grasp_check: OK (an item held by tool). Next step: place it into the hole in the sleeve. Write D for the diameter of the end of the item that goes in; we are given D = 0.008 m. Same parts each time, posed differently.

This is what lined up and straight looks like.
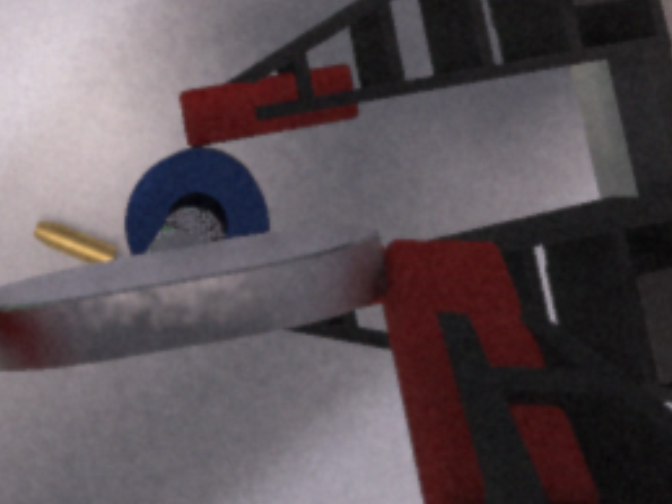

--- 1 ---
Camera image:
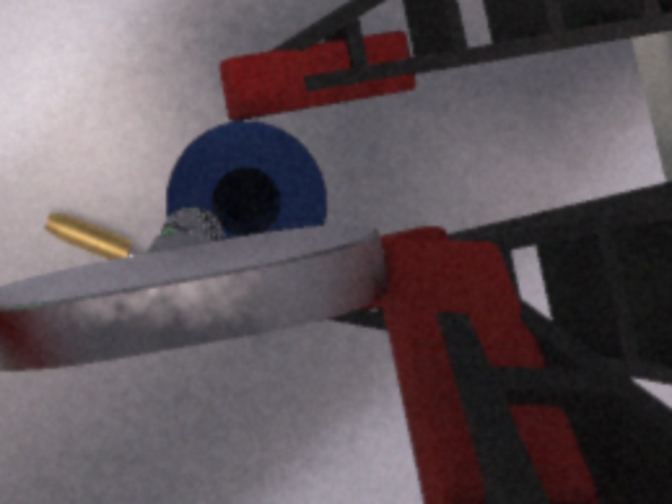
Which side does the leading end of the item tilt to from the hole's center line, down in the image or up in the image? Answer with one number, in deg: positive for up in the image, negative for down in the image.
0

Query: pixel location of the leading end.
[192, 239]

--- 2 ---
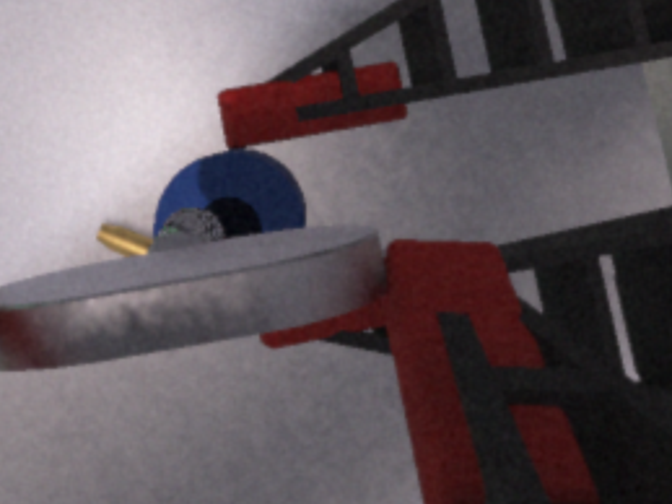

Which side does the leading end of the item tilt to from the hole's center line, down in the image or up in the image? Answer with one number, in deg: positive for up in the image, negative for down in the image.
0

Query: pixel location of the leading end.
[192, 239]

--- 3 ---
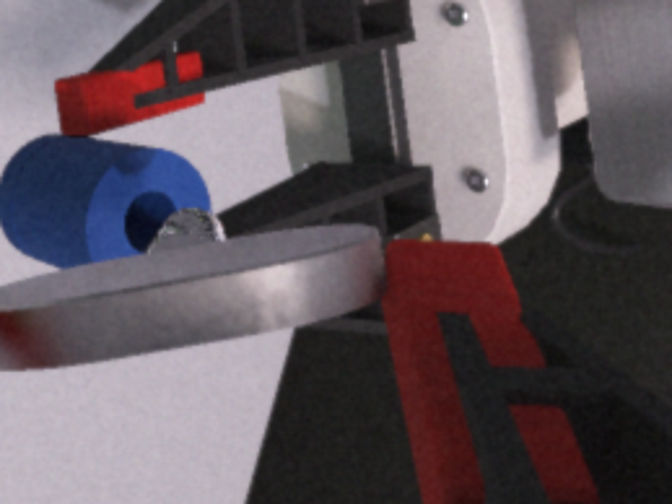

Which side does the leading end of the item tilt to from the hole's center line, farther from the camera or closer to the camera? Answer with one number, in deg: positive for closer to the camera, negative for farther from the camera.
-34

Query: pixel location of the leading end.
[192, 239]

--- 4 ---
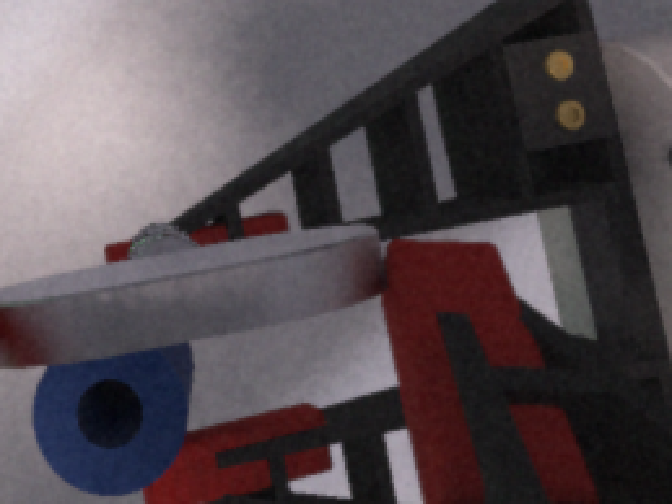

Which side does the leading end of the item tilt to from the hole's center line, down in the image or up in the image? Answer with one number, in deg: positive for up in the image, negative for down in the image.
-2

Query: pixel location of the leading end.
[160, 255]
